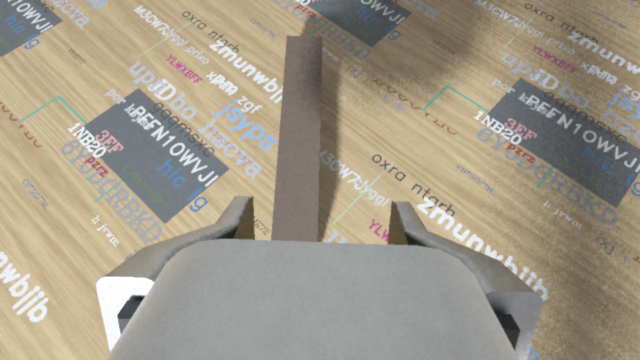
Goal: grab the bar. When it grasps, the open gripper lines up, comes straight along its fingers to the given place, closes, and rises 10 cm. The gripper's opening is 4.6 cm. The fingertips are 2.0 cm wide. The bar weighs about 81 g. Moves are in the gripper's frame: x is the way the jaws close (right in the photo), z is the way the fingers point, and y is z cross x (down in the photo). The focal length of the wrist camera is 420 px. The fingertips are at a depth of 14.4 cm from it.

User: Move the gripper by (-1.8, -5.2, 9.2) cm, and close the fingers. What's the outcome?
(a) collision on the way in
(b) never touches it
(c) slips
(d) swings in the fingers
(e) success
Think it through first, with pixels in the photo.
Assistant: Open fingertips: (244, 41) and (337, 44)
Their height above the table: 7.1 cm
Way in: clear.
Between the pads: nothing. They close 4.5 cm to the side of it.
Answer: b
